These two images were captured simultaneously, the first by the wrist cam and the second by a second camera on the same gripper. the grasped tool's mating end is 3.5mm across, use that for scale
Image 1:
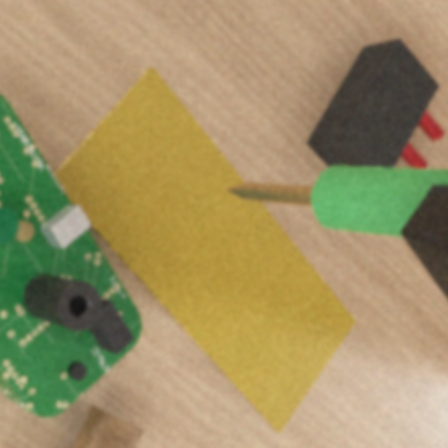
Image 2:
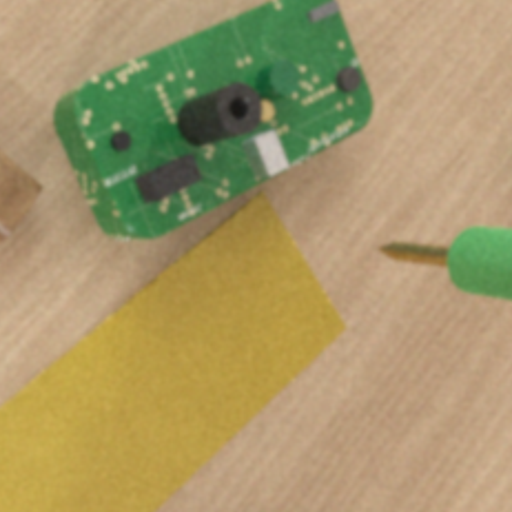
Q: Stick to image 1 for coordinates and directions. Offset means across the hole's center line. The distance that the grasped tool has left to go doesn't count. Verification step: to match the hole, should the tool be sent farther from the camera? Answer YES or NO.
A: NO

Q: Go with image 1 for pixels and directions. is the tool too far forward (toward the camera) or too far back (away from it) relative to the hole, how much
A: too far back, 21 mm

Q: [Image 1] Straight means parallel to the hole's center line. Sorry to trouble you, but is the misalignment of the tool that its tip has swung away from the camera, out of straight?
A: No

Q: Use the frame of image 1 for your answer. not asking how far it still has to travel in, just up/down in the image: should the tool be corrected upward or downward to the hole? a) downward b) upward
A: a

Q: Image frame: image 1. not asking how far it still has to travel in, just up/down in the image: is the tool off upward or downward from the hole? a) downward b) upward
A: b

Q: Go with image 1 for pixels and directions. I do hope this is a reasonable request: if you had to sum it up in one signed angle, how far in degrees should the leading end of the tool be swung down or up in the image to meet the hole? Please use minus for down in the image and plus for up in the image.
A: -3°
